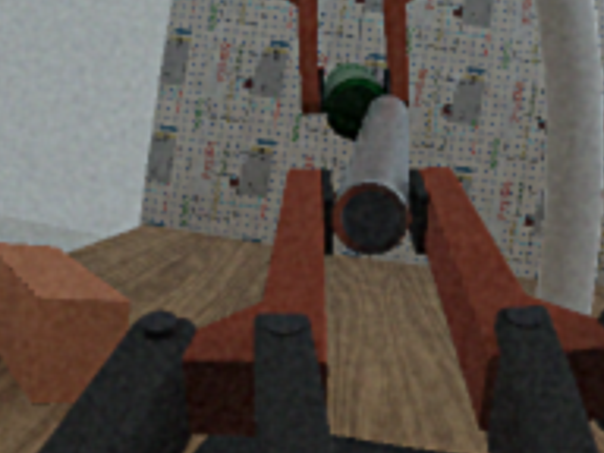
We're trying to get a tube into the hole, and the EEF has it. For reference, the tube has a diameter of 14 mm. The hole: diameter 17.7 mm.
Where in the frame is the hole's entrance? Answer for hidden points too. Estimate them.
(357, 109)

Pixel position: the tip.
(387, 115)

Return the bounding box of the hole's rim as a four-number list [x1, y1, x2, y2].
[332, 85, 382, 133]

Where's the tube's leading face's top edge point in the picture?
(388, 95)

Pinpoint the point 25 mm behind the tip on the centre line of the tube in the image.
(385, 127)

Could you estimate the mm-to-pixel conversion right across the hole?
2.8

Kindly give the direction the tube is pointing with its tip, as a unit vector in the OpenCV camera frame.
[0.14, -0.13, 0.98]

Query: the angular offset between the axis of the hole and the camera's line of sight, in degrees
12

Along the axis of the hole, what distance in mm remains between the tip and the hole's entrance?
Unclear when looking along the axis: about 0 to 17 mm. A look from the side would help.

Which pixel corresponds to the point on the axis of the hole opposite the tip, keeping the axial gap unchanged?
(359, 115)

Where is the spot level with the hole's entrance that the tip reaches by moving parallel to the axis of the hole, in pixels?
(384, 110)

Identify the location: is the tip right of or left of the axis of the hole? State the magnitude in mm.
9.7 mm right

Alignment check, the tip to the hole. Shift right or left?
Left

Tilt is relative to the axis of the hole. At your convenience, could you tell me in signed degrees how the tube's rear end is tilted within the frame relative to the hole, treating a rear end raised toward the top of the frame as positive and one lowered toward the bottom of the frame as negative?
+3°

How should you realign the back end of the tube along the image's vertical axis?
Tilt it down
